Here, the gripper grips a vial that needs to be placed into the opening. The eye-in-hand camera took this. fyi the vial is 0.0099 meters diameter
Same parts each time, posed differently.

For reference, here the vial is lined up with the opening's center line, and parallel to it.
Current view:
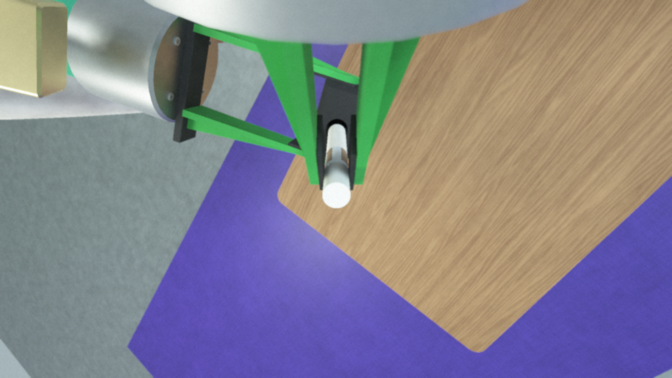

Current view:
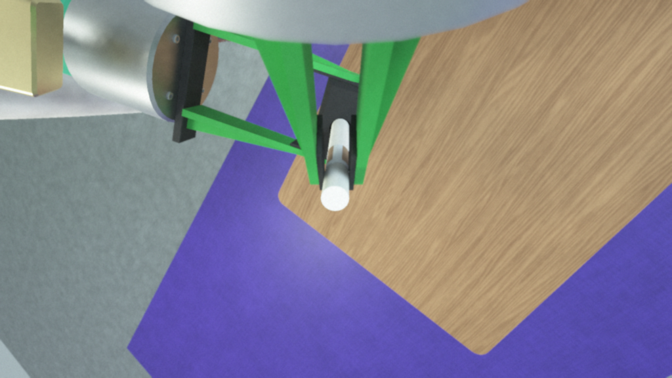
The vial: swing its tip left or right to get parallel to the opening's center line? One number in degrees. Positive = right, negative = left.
-2

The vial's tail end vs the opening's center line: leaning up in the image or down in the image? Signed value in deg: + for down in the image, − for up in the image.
3

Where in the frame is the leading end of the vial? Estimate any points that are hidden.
(340, 126)

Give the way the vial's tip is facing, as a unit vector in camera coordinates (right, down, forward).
[0.03, -0.44, 0.90]

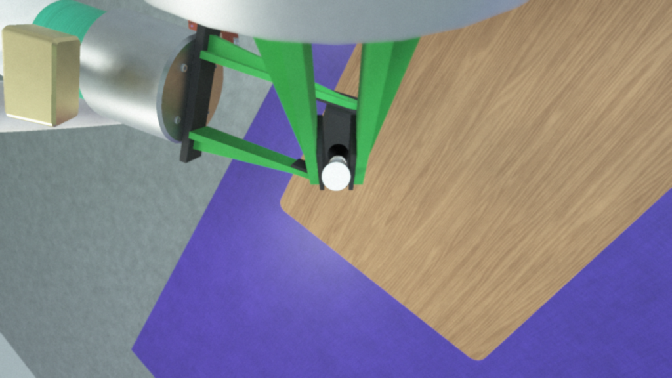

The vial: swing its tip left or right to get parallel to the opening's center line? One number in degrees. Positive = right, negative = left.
0

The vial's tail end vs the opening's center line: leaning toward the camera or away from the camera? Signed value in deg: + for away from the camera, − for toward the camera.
-17

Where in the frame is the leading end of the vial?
(337, 164)

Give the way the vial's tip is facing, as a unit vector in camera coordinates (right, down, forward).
[0.01, -0.12, 0.99]

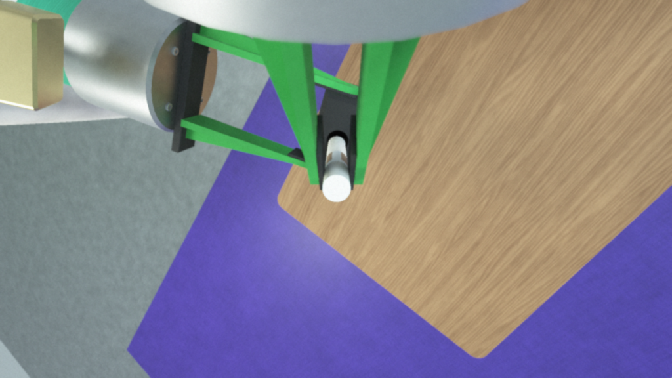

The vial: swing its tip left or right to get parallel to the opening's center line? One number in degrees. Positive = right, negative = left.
0

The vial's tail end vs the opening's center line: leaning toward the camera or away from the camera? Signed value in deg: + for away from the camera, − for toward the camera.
-6

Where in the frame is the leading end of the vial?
(336, 144)

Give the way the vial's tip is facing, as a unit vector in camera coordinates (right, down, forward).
[0.00, -0.29, 0.96]

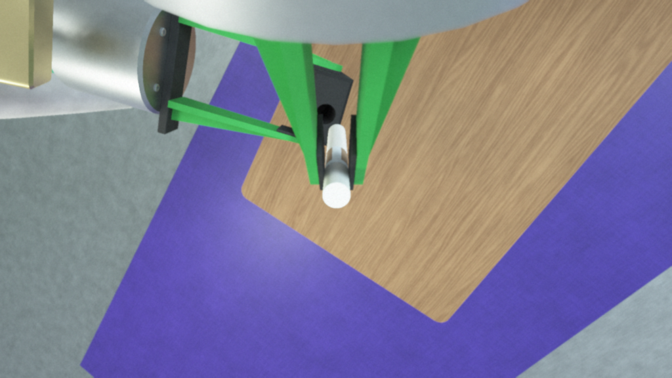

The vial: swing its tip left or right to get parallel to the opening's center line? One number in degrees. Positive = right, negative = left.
-9

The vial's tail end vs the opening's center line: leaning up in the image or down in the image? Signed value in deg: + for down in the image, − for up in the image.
0

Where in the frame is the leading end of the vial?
(336, 132)

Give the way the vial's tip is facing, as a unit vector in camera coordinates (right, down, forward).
[0.00, -0.40, 0.92]

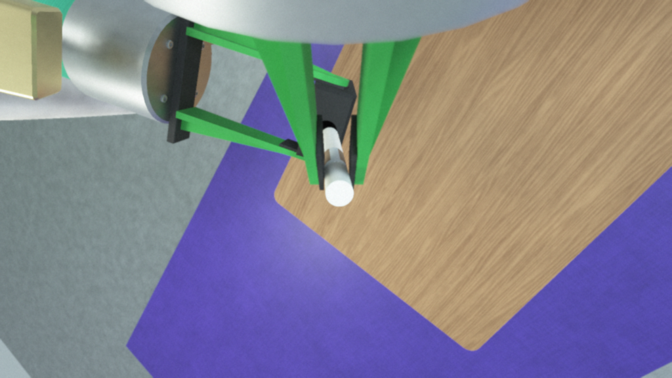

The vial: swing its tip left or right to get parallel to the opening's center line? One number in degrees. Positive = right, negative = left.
3

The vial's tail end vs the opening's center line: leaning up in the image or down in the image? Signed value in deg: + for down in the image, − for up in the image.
-2

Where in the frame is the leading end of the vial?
(329, 135)

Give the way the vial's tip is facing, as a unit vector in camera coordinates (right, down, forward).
[-0.06, -0.37, 0.93]

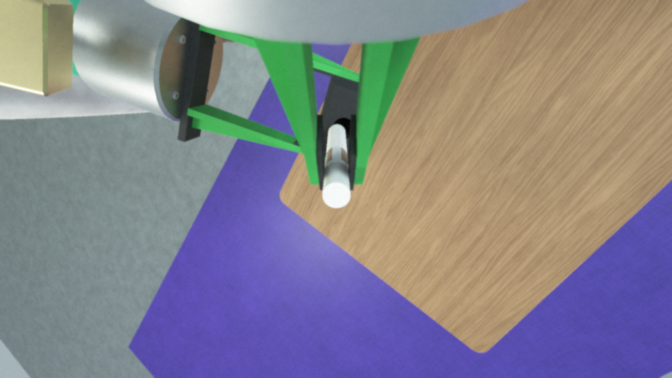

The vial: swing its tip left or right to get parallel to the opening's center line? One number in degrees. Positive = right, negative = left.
0

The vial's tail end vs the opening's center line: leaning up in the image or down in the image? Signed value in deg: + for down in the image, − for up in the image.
0

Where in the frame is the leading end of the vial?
(336, 132)

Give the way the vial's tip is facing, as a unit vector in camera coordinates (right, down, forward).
[0.00, -0.40, 0.92]

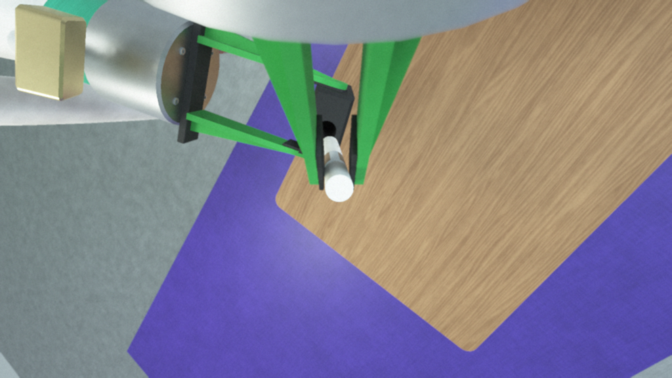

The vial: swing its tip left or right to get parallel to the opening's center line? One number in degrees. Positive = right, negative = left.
3

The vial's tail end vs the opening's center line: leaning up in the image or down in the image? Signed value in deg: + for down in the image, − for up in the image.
-5

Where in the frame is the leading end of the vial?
(329, 144)

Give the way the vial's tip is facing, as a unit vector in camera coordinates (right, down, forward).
[-0.06, -0.29, 0.95]
